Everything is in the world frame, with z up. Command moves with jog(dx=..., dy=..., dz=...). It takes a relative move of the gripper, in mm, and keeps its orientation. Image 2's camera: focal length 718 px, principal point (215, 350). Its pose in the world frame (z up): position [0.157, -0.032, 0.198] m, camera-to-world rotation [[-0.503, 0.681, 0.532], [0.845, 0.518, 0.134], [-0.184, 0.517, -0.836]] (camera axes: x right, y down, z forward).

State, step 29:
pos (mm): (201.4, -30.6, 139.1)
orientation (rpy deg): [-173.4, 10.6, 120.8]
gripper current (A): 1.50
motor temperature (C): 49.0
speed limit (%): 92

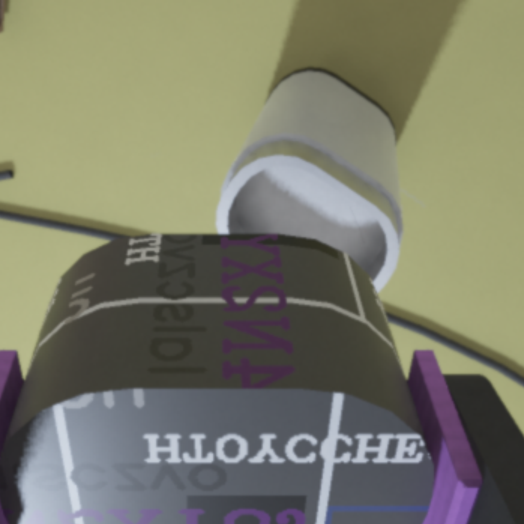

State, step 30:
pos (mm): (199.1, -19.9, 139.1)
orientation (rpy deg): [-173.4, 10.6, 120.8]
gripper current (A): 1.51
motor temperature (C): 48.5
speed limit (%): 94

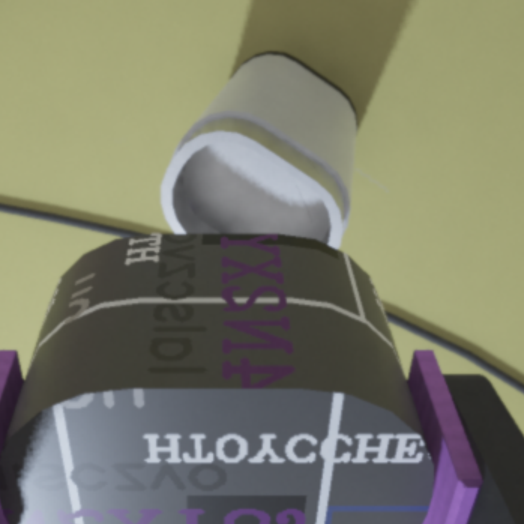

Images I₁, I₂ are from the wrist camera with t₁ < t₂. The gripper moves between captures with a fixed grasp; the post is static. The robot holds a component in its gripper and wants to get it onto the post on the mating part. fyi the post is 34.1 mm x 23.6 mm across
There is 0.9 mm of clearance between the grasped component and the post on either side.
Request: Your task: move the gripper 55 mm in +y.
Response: jog(dx=0.0, dy=55.0, dz=0.0)
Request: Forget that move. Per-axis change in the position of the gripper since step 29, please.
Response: (-2.3, 10.7, 0.0)
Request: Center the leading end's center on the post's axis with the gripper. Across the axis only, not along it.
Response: jog(dx=6.6, dy=-0.1, dz=0.0)
